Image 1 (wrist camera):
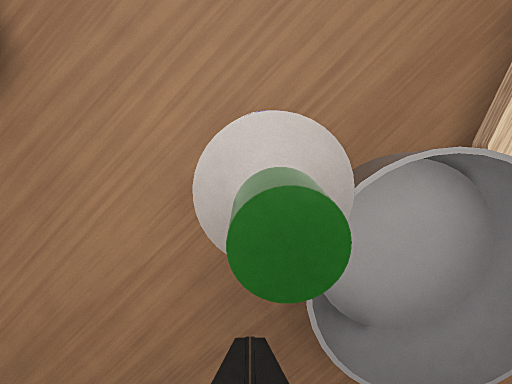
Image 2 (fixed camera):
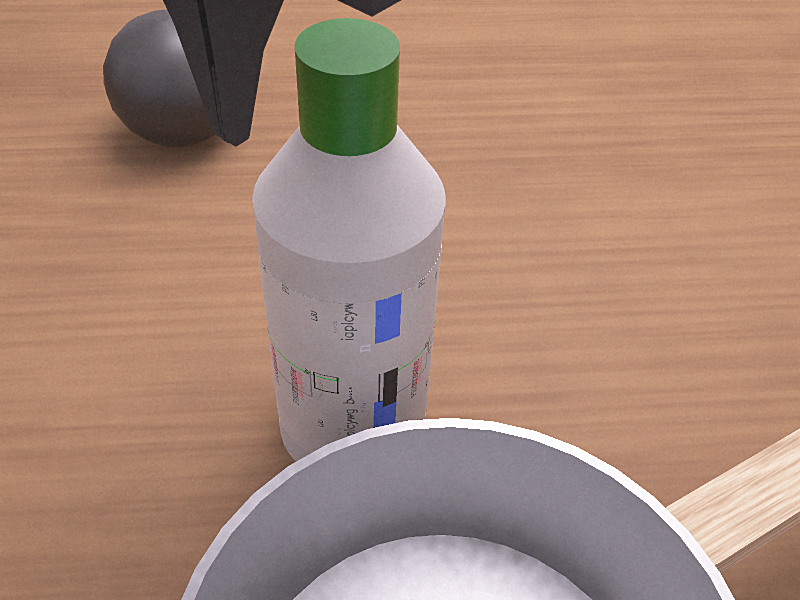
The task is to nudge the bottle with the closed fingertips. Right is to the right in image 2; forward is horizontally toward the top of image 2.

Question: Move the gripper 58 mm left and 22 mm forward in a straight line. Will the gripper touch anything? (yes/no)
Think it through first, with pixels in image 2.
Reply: Path of the gripper's tip: (231, 137) to (30, 84)
Height above the table: 158 mm to 158 mm
Nothing is in the way.
Answer: no
